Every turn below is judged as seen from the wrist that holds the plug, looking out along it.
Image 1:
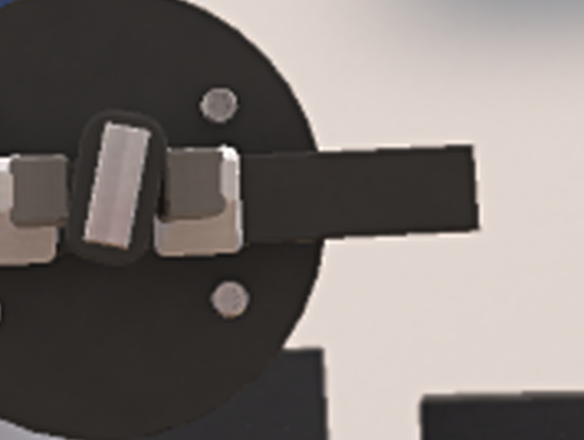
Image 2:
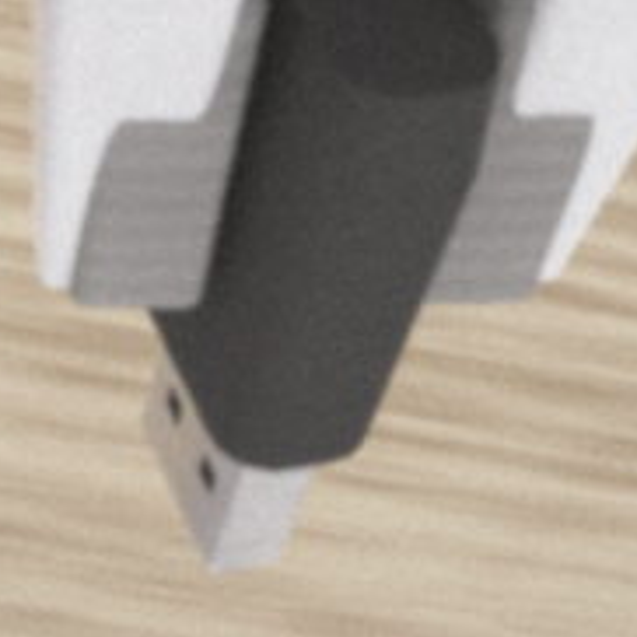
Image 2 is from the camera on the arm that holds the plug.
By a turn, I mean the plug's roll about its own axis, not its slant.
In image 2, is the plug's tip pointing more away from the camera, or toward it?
Away
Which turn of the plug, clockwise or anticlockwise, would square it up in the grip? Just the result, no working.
Clockwise
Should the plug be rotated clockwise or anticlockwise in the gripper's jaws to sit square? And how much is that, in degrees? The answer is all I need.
13 degrees clockwise
